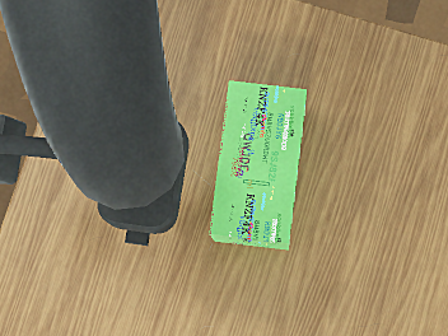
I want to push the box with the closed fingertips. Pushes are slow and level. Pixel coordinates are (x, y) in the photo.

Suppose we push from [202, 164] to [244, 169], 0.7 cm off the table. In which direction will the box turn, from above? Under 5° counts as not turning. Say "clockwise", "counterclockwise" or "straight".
straight

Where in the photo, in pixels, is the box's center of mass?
[259, 167]

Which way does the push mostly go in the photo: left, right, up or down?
right
